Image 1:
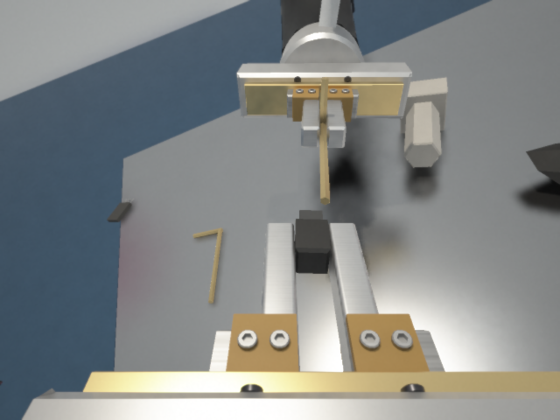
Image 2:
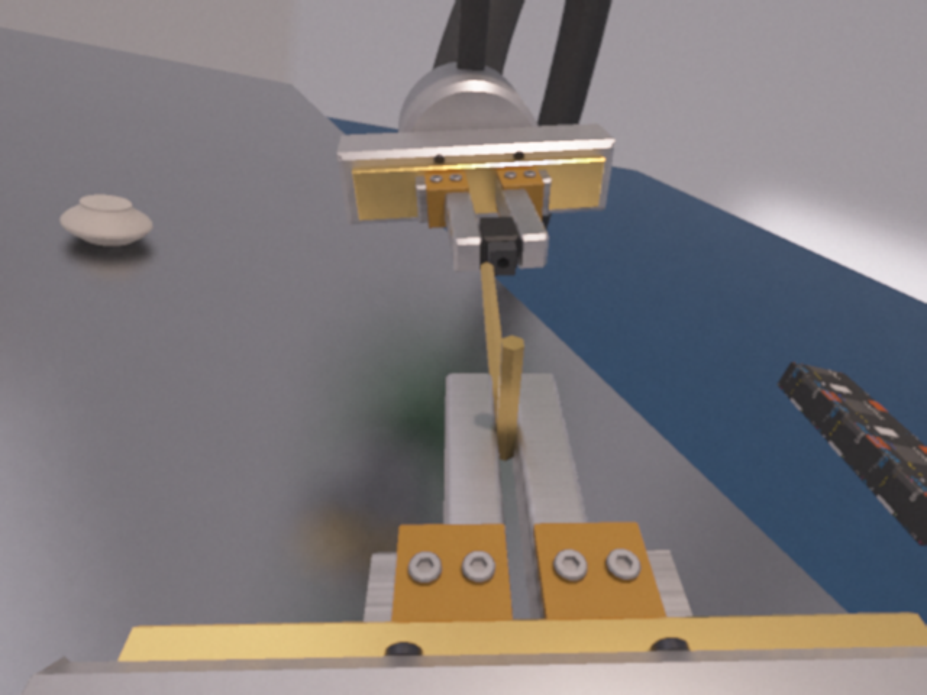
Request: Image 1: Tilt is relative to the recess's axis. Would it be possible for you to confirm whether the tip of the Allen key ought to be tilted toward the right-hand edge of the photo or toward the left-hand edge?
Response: It ought to be tilted toward the right-hand edge.

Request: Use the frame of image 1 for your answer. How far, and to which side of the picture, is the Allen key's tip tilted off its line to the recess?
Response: 2.3° to the left

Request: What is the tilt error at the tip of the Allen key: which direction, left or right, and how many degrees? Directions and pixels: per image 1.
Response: Left, 2.3°

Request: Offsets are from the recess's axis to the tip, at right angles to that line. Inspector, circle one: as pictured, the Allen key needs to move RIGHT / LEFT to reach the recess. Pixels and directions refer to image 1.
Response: Left

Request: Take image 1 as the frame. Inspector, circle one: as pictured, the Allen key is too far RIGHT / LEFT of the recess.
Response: Right

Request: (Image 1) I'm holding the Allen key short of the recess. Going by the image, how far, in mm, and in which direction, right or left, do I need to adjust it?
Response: 7 mm, left

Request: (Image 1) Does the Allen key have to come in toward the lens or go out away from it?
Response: out
